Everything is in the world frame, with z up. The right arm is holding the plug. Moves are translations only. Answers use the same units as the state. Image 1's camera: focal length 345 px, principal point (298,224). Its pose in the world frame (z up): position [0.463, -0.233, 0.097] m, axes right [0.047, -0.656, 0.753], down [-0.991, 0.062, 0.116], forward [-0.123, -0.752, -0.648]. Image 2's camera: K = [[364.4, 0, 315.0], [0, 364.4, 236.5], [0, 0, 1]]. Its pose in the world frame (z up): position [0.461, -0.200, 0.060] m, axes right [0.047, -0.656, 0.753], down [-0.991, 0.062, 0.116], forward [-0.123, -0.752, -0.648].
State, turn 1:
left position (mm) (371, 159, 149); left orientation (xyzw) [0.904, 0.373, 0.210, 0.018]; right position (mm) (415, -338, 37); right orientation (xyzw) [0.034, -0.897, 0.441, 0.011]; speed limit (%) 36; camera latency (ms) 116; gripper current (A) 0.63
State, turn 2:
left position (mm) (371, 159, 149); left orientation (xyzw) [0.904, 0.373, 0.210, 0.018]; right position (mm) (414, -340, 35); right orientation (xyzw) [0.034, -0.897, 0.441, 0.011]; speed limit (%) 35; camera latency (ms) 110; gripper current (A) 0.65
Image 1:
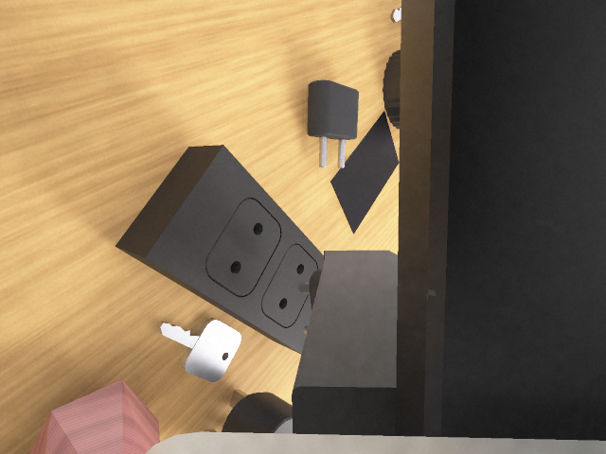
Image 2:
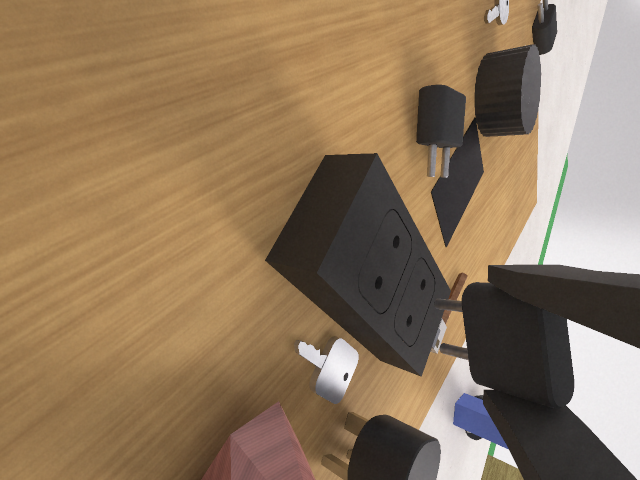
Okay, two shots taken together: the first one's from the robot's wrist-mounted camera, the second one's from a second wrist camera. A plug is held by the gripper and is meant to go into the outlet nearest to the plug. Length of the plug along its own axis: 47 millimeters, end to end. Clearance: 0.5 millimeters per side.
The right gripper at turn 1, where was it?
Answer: (415, -338, 37)

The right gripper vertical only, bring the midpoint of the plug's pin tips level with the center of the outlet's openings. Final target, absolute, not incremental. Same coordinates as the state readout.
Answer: (414, -340, 20)
